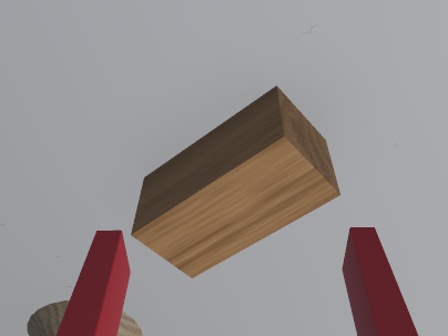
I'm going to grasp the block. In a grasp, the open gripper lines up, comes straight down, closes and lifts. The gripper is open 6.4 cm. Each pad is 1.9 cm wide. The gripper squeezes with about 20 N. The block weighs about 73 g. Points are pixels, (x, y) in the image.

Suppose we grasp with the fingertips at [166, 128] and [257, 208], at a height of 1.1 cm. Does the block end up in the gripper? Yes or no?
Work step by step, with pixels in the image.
Way in: clear.
The fingers overlap it by 2.7 cm from their tips.
Width at the pads: 3.8 cm
Once gripped, the pads press on it head-on.
Weight: about 73 g
Center of mass: [232, 185], 0.6 cm horizontally from the middle of where it's gripped
The pads can hold that.
Answer: Yes
